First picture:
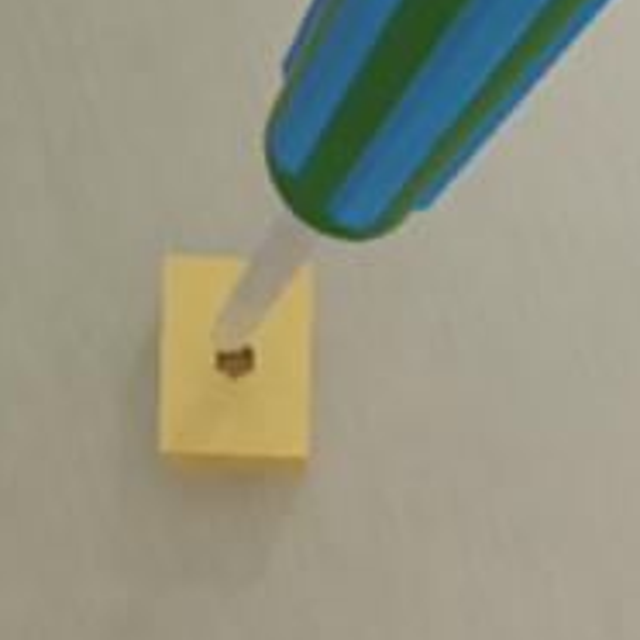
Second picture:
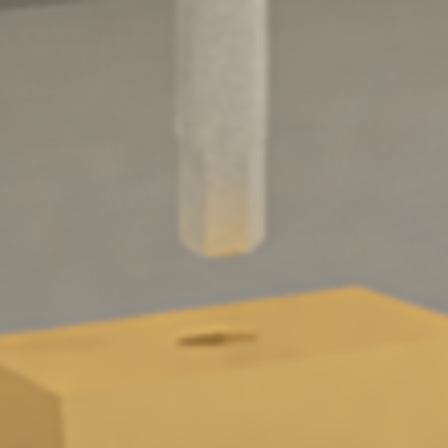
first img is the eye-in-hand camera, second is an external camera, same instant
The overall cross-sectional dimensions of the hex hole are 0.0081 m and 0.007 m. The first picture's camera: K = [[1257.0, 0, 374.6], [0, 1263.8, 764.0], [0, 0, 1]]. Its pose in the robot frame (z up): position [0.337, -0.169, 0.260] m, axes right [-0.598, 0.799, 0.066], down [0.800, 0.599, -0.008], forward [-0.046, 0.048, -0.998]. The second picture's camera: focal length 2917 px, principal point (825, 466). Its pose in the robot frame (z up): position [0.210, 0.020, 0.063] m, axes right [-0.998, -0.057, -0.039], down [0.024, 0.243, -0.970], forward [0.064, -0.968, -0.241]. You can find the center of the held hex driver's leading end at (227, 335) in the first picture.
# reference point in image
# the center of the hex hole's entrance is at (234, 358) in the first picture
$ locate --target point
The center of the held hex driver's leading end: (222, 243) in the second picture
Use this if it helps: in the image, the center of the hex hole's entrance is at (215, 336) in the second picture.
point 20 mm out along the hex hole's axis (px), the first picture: (229, 321)
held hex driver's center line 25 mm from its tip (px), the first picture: (258, 288)
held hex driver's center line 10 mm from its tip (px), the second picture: (222, 135)
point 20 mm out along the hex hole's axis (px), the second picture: (194, 107)
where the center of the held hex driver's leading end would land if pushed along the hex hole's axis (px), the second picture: (230, 332)
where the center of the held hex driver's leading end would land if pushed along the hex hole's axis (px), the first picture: (229, 349)
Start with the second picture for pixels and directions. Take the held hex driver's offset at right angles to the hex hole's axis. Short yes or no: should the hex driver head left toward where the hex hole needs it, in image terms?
Yes
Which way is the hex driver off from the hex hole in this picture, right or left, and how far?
Right, 1.3 mm
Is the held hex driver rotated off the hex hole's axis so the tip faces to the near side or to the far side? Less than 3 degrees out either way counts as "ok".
far side
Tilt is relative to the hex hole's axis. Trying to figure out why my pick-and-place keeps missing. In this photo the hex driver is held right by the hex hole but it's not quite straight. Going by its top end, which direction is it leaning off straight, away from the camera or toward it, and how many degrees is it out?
Toward the camera, 14°
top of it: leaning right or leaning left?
right
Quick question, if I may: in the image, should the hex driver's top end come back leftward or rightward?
It should come back 4° leftward.
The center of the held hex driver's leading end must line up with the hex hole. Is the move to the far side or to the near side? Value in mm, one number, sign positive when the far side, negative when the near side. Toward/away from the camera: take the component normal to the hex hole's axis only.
-1.6
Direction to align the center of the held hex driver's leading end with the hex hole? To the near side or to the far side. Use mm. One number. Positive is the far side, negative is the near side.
-1.6
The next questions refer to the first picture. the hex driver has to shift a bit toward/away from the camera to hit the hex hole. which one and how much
toward, 1.9 mm
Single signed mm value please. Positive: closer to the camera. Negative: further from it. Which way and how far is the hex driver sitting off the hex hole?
-1.9
